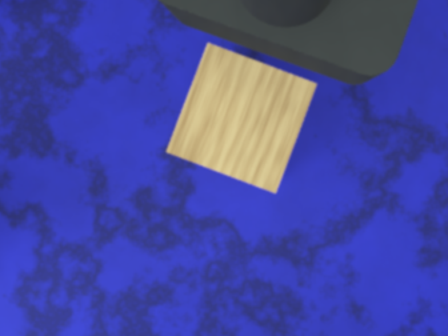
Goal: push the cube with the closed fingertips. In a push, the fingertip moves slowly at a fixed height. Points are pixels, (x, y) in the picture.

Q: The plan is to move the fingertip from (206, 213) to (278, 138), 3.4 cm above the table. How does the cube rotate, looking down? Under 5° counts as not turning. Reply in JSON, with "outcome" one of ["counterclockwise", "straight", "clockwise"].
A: {"outcome": "counterclockwise"}
